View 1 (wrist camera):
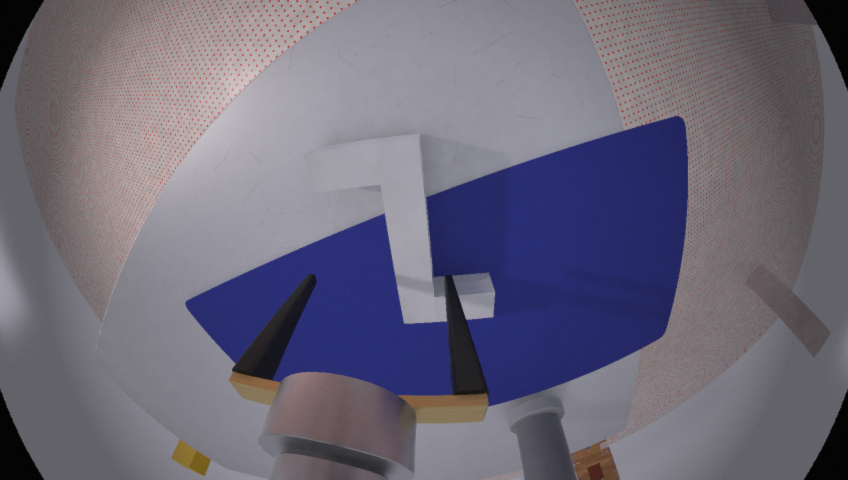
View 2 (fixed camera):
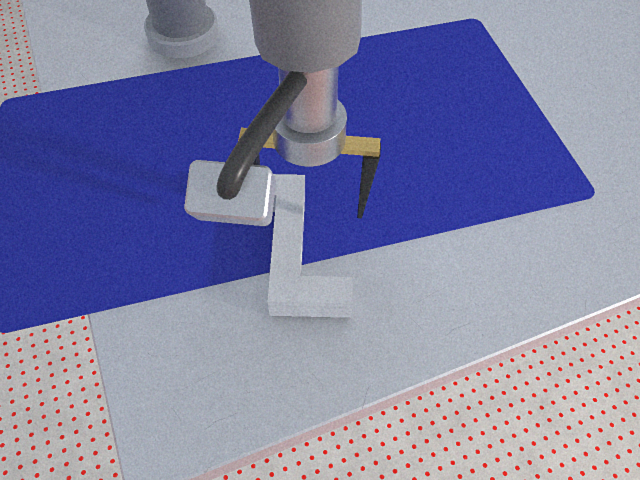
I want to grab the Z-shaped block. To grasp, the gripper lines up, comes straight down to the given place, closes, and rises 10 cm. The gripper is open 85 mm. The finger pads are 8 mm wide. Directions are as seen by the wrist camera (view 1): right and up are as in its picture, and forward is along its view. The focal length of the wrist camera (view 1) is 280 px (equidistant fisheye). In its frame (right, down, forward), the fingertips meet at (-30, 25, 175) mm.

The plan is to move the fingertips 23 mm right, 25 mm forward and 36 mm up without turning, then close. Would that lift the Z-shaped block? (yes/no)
yes

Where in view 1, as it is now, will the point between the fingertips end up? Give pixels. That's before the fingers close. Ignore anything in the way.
(414, 225)

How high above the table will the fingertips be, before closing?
9 mm
